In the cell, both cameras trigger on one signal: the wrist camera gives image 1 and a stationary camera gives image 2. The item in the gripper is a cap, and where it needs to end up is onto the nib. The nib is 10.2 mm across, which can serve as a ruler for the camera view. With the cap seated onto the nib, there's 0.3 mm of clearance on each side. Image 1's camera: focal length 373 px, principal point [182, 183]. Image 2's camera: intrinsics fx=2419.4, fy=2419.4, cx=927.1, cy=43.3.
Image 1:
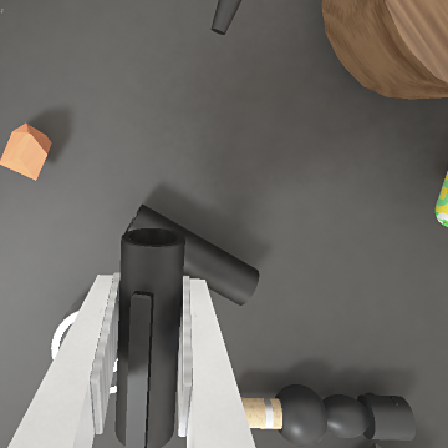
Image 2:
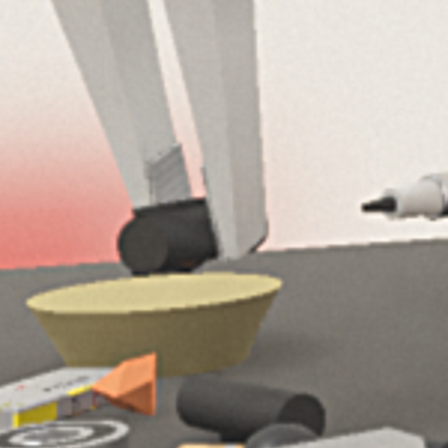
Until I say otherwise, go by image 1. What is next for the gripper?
Tilt the cap's back end 17.4° left, pivoting on its leading end. Move the cap 2.3 mm left and 0.9 mm away from the camera. Then slide it straight on.
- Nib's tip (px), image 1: [218, 31]
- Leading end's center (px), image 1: [153, 236]
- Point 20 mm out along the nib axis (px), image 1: [182, 127]
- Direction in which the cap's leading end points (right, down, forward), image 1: [0.06, -0.99, -0.16]
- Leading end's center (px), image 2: [245, 225]
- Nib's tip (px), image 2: [364, 208]
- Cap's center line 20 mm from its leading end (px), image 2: [202, 234]
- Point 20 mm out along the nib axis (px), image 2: [309, 217]
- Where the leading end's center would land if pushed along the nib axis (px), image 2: [370, 205]
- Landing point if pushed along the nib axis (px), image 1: [229, 35]
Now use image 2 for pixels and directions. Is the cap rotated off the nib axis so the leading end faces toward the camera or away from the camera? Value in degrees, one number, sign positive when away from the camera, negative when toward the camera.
17.4
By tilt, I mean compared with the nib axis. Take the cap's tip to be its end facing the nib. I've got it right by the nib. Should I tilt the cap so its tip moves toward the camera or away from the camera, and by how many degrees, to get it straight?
Tip toward the camera, 17.4°
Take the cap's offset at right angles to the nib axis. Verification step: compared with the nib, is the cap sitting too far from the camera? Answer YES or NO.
NO
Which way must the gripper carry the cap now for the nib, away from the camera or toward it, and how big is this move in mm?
Away from the camera, 2.4 mm.
